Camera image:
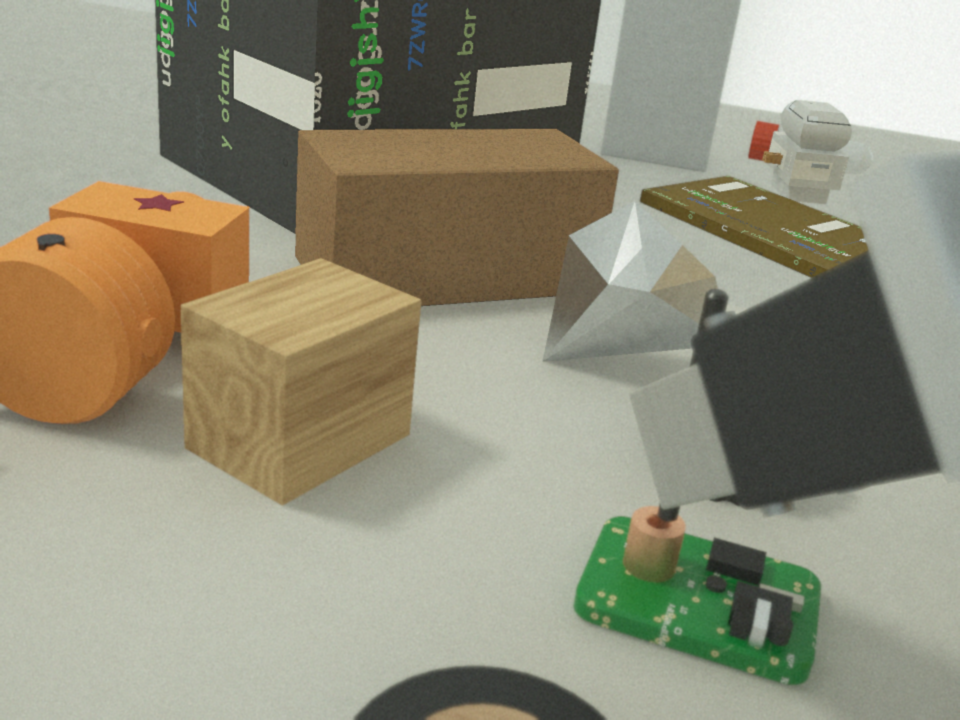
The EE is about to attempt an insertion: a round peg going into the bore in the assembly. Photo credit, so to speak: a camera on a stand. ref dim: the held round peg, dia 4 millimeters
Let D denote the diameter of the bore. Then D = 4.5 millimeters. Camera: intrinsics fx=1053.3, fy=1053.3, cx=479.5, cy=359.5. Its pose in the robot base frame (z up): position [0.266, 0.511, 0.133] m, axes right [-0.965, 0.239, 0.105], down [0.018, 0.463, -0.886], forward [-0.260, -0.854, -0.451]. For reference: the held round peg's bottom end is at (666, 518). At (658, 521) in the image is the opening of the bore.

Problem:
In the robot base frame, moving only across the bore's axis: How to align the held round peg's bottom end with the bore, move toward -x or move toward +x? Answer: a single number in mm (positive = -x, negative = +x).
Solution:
-0.7
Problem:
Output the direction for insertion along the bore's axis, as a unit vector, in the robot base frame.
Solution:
[0.00, 0.00, -1.00]
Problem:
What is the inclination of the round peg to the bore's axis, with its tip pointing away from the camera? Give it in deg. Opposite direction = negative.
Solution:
0
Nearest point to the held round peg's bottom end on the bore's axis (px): (660, 513)
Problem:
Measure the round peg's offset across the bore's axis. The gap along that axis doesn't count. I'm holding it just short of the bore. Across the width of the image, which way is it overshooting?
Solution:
To the right.
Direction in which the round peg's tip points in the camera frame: [-0.11, 0.89, 0.45]
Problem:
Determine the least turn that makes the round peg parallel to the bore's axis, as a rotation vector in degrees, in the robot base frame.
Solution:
[0, 0, 0]
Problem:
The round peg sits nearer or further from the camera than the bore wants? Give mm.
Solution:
Nearer, 0.9 mm.
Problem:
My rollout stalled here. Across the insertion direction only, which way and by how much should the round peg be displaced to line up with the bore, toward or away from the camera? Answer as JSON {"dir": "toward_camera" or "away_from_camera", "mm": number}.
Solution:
{"dir": "away_from_camera", "mm": 0.9}
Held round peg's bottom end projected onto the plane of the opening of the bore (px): (665, 526)
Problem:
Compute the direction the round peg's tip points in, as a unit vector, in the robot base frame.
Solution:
[0.00, 0.00, -1.00]
